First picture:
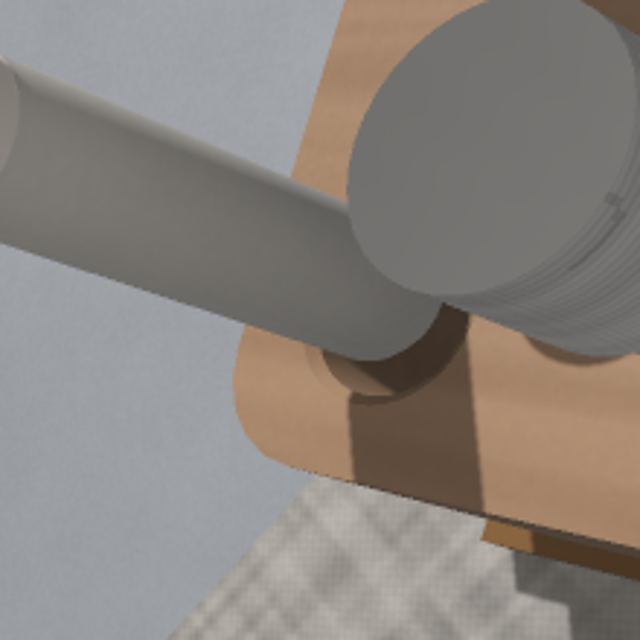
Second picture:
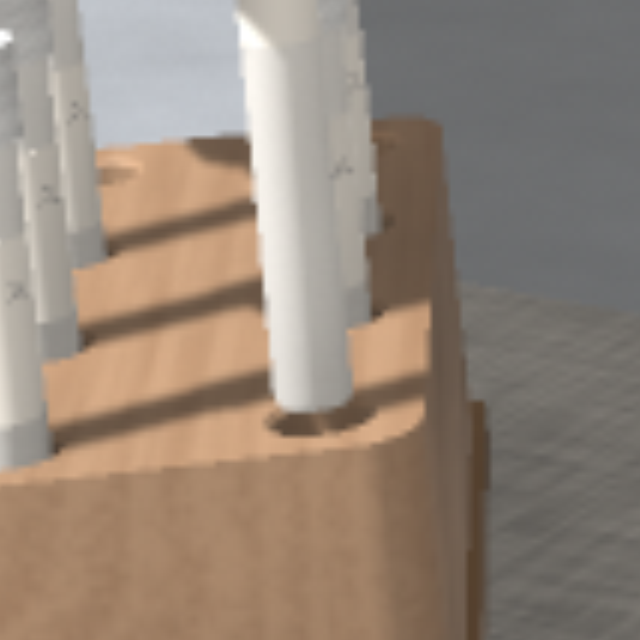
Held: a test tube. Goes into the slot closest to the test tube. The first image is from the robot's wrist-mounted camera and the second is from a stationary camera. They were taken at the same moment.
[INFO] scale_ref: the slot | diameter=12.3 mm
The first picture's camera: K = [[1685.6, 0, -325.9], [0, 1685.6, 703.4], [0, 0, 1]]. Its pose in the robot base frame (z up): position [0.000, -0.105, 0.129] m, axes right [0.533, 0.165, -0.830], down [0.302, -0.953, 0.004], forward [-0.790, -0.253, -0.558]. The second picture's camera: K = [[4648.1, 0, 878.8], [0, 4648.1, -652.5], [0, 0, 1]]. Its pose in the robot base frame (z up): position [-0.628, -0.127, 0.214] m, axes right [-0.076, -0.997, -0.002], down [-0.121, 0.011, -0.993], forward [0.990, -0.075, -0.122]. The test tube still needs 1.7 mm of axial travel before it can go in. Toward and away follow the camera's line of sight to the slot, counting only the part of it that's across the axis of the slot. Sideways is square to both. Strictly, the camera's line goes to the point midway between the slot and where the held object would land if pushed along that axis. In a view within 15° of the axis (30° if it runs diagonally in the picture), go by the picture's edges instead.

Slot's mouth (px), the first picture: [386, 310]
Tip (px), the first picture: [387, 297]
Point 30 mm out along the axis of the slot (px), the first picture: [117, 210]
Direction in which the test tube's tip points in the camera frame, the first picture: [0.80, 0.06, 0.60]
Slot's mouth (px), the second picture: [321, 415]
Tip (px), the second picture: [314, 400]
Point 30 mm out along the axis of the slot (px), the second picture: [296, 177]
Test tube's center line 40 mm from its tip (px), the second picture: [284, 79]
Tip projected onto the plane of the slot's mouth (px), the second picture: [315, 413]
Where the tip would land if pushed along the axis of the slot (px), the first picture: [400, 302]
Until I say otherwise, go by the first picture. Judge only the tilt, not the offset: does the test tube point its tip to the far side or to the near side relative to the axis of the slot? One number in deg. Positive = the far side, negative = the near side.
2
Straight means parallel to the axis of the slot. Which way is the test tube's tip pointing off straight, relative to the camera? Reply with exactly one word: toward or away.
away
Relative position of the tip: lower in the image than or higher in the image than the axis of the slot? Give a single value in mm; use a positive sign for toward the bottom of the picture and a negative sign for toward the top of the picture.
-1
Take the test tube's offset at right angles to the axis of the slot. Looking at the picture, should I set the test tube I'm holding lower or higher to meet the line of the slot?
lower
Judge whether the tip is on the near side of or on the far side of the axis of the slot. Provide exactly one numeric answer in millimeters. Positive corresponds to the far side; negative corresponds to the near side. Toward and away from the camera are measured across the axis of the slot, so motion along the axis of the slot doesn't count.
-1
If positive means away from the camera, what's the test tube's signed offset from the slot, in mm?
-1 mm
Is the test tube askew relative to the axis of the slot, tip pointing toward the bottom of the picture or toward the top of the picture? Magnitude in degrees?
0°
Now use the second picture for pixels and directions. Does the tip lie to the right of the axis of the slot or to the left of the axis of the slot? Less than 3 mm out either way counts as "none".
none
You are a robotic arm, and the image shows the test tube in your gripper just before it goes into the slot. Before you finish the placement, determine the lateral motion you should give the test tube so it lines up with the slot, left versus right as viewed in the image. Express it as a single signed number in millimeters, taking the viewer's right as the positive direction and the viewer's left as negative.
+1 mm
